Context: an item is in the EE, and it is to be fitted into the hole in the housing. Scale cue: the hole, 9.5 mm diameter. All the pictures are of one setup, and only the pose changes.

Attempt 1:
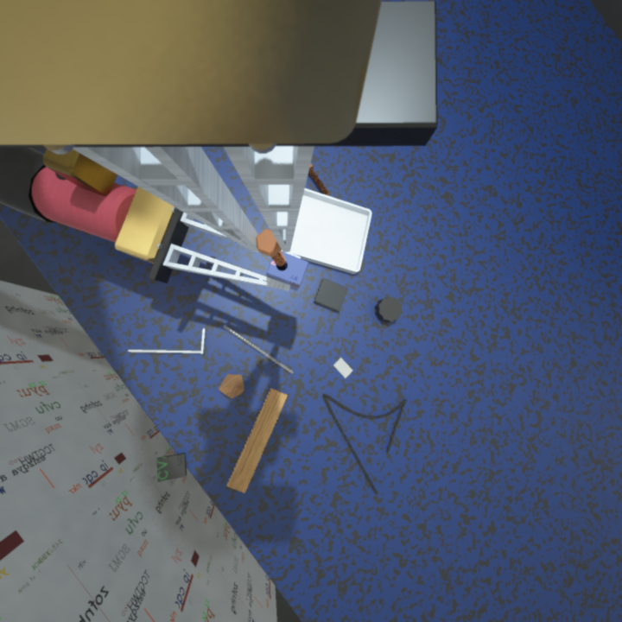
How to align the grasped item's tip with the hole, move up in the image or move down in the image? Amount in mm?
1.2 mm up
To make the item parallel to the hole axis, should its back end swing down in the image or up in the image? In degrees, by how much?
0 degrees

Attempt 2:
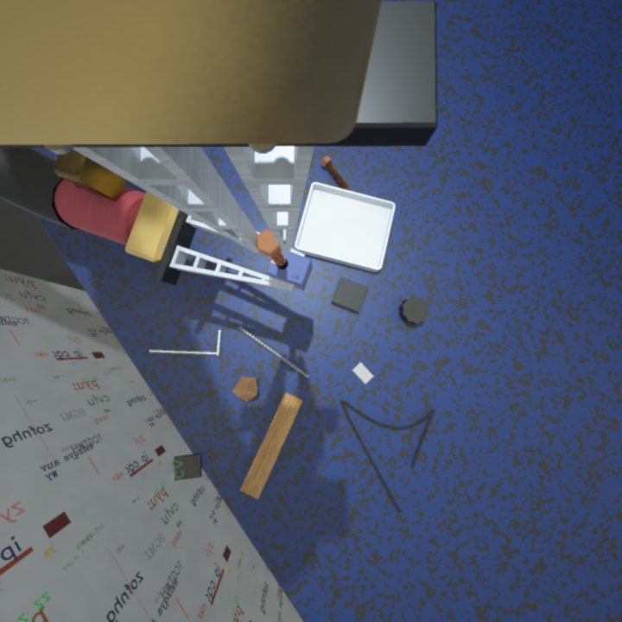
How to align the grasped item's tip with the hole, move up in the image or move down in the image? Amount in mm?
0.0 mm
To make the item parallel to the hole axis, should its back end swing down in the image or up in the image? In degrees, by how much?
0 degrees

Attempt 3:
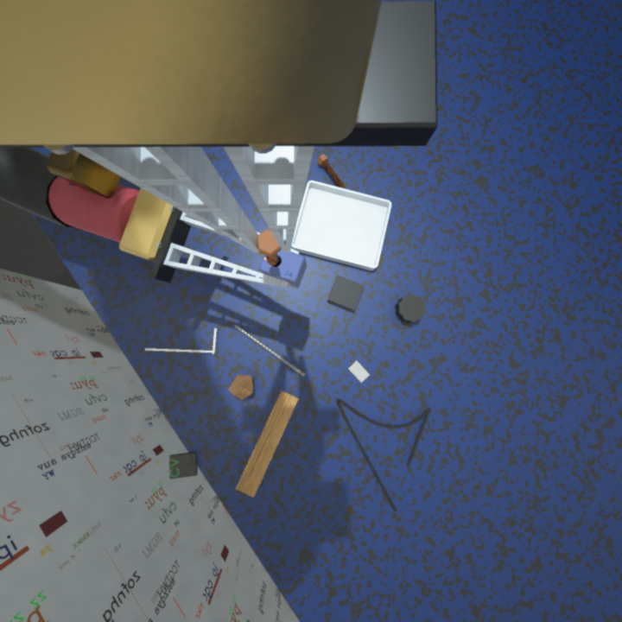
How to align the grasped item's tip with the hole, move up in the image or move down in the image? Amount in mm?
1.8 mm up
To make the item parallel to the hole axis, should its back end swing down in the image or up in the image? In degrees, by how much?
1 degree up

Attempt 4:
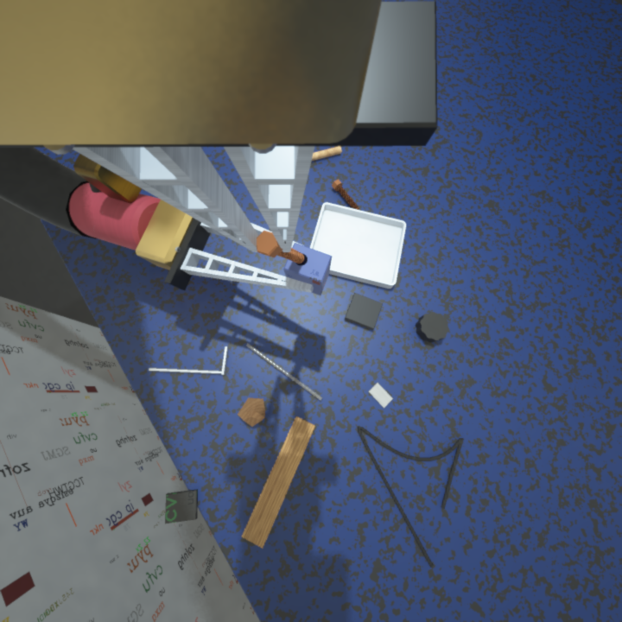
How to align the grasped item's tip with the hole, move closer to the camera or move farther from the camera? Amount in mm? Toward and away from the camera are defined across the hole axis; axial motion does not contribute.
0.9 mm closer
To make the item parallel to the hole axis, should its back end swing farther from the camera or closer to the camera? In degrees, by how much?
8 degrees farther

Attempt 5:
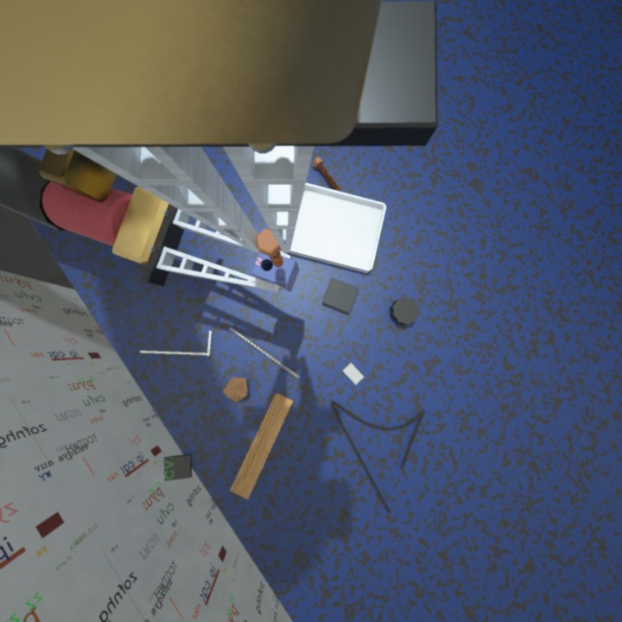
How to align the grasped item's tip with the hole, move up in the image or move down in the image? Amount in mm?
0.2 mm up
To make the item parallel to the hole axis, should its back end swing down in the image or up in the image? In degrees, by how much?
2 degrees down

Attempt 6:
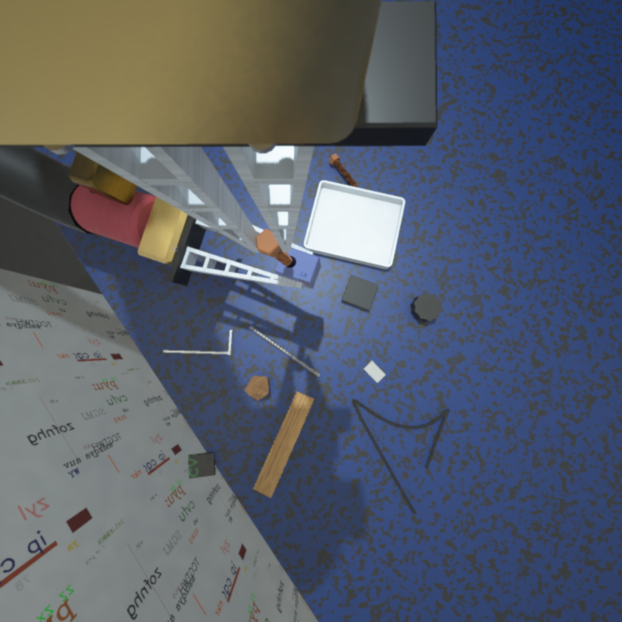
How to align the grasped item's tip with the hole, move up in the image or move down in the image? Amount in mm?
1.2 mm up
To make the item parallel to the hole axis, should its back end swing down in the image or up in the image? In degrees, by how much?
0 degrees

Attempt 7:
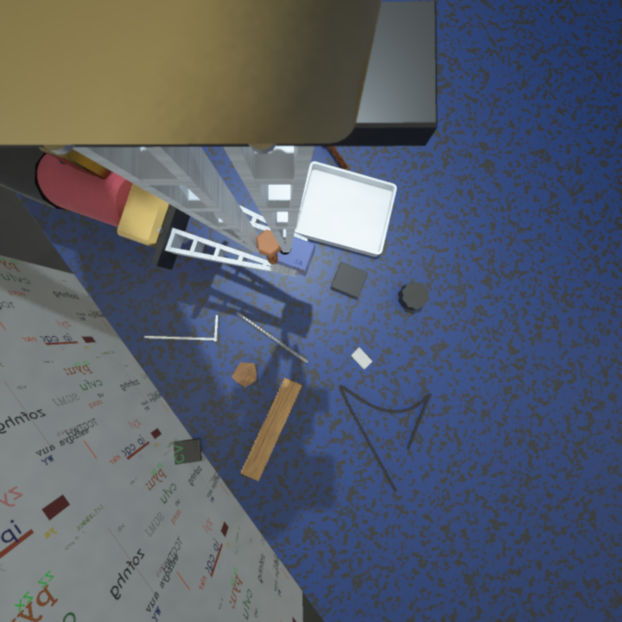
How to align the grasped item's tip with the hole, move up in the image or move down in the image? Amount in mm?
8.5 mm up
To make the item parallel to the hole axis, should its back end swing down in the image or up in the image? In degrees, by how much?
2 degrees down

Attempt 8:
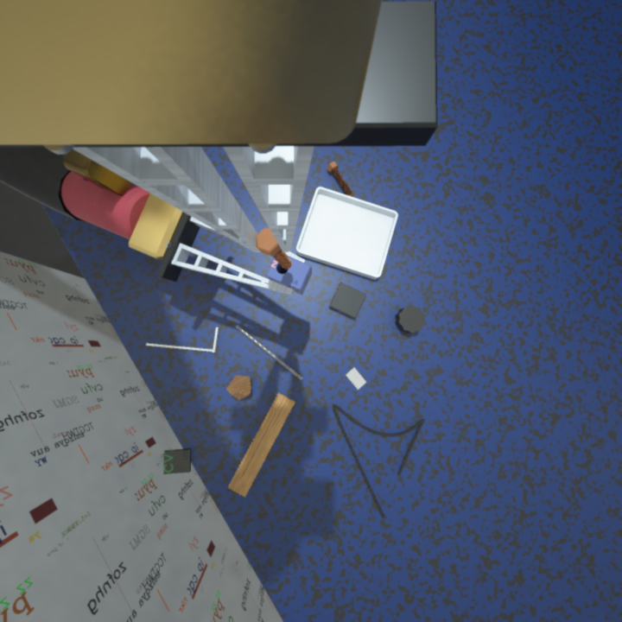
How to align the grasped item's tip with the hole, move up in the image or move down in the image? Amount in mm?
0.4 mm down
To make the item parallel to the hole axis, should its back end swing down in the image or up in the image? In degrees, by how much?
4 degrees down
